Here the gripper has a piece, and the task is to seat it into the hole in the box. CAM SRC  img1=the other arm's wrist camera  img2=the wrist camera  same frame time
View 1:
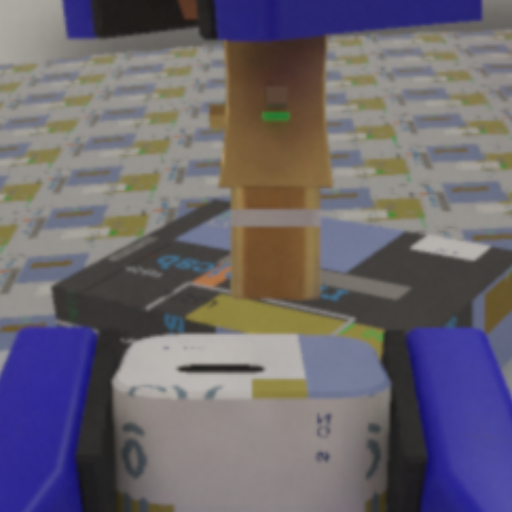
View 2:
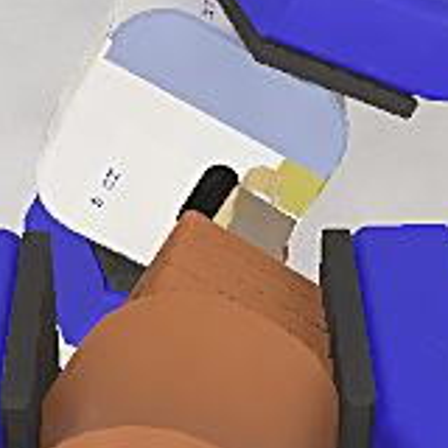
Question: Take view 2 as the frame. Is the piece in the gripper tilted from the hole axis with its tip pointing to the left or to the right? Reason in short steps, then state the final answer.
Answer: Tip at (249, 201)
30 mm back along its center line: (209, 347)
If it were straight, that would be at (244, 365)
The difference has a component of 35.8 px to the left
At about 12.33 px/mm, that's 35.8 / 12.33 = 2.9 mm
Its back end leans asin(2.9 / 30) = 6° that way, so its tip points to the right
Answer: Right

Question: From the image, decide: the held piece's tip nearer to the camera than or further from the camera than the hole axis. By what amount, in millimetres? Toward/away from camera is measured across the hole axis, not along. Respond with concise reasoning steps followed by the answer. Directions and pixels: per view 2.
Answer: View 2: tip at (249, 201), hole at (208, 200)
View 1: tip at (275, 298), hole at (220, 368)
Let g be the gap along the axis, d the offset away from view 2's camera, and s the offset to the right in view 2
s ≈ 4.2 mm
In view 2 it looks -0.3 mm out along the axis: 0.45 g + 0.89 d - 0.03 s = -0.3
In view 1 it looks 6.9 mm out along the axis: 0.97 g - 0.1 d - 0.21 s = 6.9
Solving: g = 7.6 mm, d = -4.0 mm
Answer: Nearer, 4.0 mm

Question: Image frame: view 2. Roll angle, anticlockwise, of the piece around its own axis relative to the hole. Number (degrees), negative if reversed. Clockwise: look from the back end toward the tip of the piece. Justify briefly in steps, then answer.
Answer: Across its tip, its midline runs from (233, 192) to (264, 210)
Matched to the hole, that would run from (233, 192) to (264, 210)
So it's rolled about 0°
Answer: 0

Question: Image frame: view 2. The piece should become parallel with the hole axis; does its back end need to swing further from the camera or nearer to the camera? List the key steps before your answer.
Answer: Tip at (249, 201)
30 mm back along its center line: (209, 347)
If it were straight, that would be at (244, 365)
The difference has a component of 14.8 px nearer to the camera
At about 10.42 px/mm, that's 14.8 / 10.42 = 1.4 mm
Its back end leans asin(1.4 / 30) = 3° that way, so its tip points further from the camera
Answer: Further

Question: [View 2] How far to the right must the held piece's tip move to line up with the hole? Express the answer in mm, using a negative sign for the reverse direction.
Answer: -4.2

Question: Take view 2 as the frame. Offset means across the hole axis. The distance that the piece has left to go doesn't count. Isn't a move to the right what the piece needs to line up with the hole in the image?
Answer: No

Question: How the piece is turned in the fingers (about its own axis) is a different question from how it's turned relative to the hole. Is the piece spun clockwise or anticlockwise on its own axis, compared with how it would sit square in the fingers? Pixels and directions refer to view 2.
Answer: Clockwise

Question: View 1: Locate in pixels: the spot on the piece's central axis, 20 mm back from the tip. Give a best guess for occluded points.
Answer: (275, 94)

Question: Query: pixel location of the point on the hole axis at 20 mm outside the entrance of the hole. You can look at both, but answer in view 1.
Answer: (220, 170)

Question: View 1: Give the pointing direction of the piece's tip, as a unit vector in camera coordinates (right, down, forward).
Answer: [0.00, 0.99, 0.13]

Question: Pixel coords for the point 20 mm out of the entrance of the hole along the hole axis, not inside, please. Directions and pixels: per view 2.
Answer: (199, 296)

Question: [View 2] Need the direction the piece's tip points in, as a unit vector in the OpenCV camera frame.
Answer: [0.15, -0.42, 0.89]

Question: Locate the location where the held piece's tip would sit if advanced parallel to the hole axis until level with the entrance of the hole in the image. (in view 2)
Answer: (250, 168)

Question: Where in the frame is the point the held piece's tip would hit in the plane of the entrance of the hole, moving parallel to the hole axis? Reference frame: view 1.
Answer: (274, 373)
